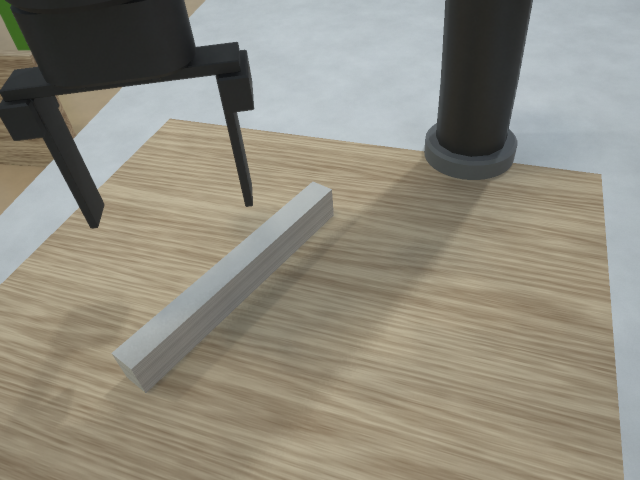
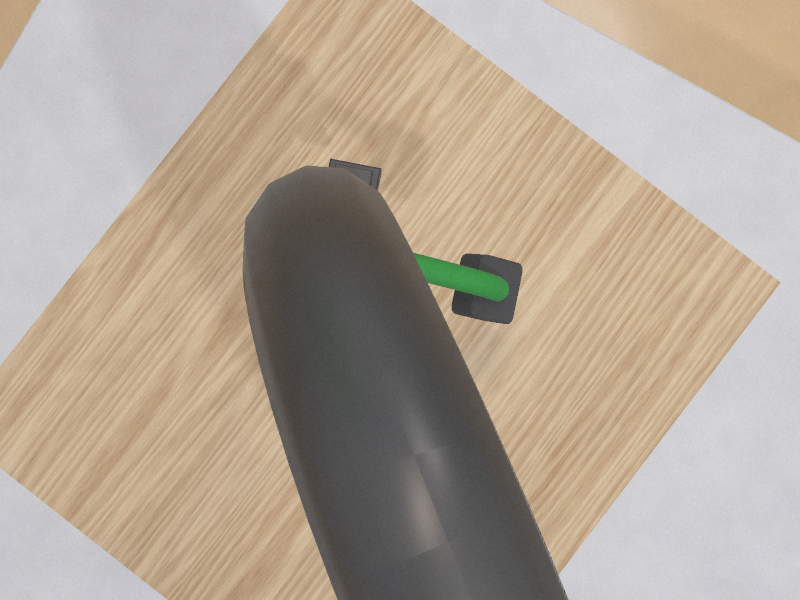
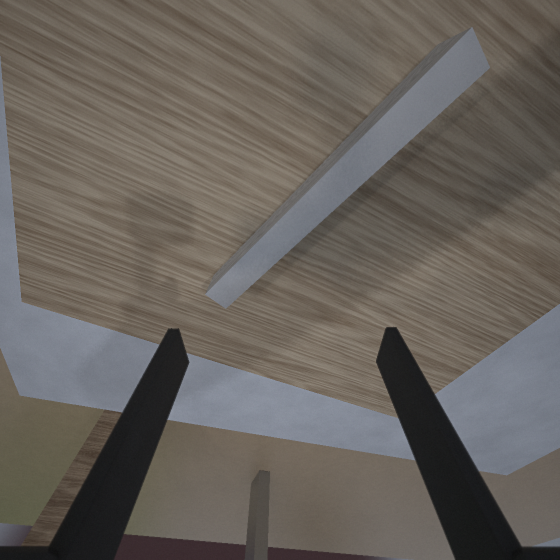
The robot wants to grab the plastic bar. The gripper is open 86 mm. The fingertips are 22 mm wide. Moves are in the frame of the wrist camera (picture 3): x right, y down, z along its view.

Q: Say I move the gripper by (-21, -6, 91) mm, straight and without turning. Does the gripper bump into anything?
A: No
